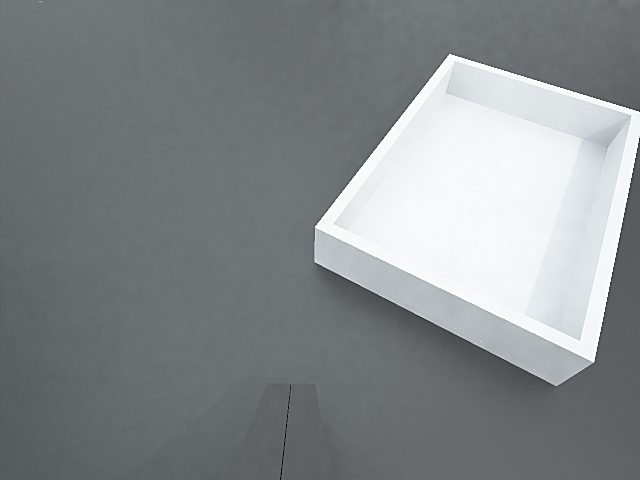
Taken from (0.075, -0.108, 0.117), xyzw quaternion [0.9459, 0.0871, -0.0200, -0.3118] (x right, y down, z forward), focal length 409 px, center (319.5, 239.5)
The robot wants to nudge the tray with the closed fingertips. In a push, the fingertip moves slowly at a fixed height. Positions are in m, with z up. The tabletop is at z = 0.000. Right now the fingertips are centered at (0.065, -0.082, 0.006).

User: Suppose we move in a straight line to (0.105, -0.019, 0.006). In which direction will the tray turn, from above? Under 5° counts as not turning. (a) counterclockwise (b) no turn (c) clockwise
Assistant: b
